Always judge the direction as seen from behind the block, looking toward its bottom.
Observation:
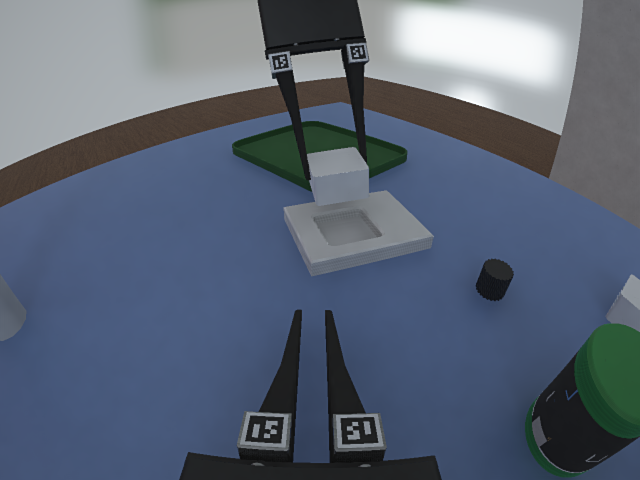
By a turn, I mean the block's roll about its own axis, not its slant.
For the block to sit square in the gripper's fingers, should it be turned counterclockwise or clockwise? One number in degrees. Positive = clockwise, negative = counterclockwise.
0
